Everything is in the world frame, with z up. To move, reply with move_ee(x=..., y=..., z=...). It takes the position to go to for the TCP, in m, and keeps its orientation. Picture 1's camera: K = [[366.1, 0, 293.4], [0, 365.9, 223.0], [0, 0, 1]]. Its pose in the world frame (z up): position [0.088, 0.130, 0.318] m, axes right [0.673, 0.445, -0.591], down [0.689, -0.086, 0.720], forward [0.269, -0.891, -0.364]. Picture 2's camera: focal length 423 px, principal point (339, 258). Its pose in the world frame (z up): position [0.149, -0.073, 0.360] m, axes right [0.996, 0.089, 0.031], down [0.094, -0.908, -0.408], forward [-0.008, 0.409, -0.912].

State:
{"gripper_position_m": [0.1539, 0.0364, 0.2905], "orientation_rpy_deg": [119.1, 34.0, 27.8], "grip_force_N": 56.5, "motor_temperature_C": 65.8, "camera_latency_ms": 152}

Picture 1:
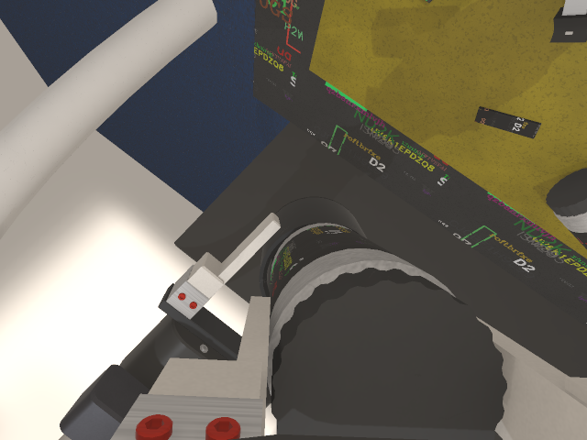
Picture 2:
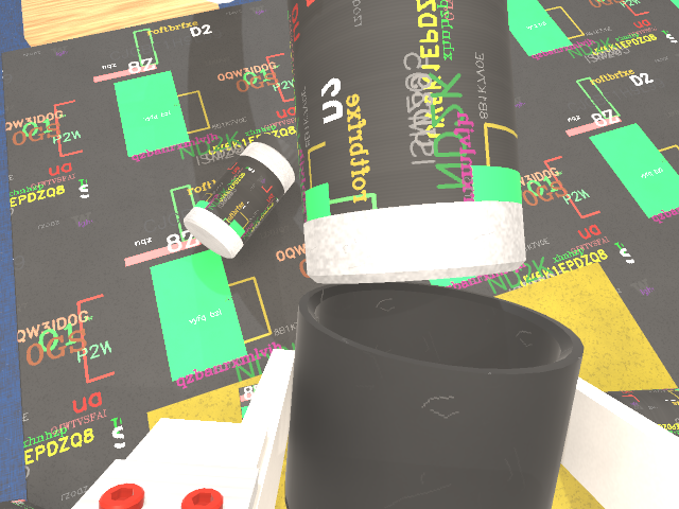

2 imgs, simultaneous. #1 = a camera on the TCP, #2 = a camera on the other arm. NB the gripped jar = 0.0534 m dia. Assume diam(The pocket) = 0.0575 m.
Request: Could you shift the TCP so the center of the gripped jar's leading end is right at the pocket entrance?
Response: move_ee(x=0.1589, y=0.0266, z=0.2905)
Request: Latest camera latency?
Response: 152 ms
